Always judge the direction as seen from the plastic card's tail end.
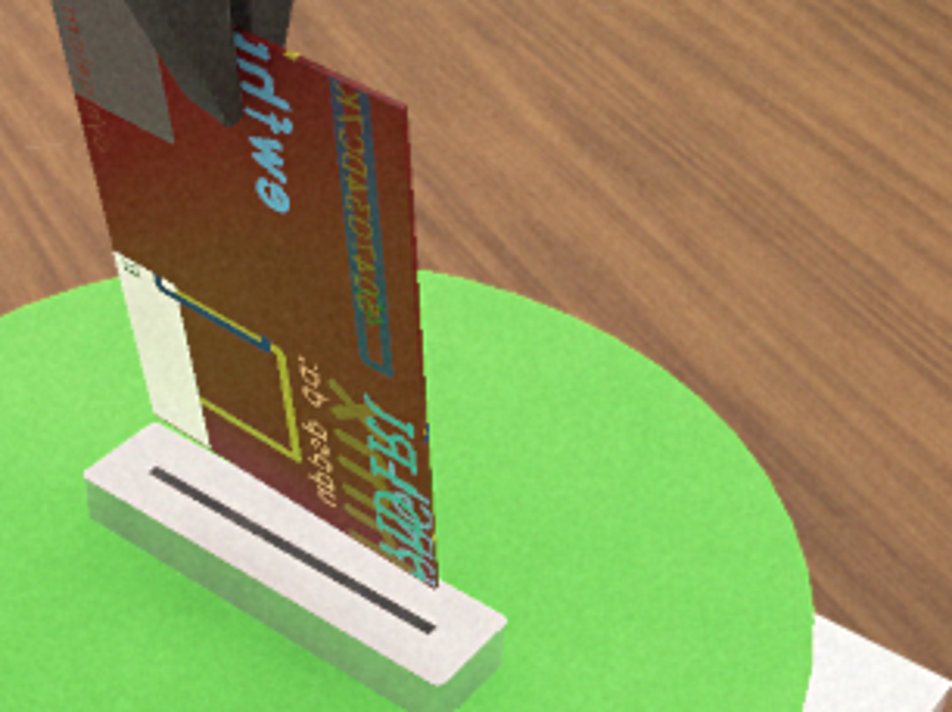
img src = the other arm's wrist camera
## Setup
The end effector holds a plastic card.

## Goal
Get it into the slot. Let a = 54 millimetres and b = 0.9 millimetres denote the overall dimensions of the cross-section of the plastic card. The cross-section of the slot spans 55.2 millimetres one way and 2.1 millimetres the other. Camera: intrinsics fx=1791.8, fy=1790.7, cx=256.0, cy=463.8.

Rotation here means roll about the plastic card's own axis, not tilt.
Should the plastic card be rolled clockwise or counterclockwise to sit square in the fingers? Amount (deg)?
Clockwise, 10°
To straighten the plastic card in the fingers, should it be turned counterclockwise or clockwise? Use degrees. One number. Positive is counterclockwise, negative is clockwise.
-10
